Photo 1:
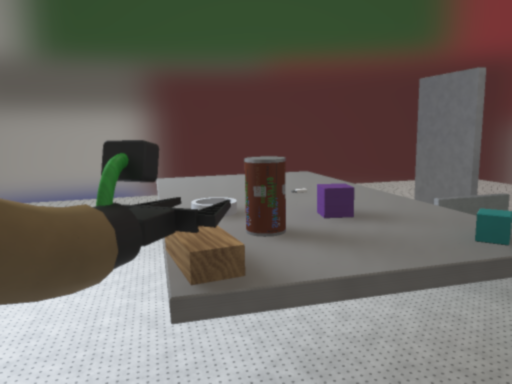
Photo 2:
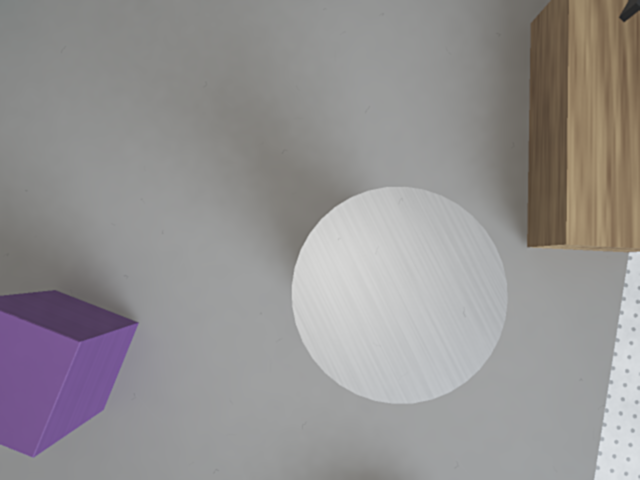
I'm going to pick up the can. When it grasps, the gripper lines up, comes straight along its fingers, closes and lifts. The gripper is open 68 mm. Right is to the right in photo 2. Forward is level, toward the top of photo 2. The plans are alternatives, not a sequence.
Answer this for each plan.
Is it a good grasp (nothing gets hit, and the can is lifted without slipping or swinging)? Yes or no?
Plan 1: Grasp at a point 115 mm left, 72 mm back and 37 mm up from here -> No
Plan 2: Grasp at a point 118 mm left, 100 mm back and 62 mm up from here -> No
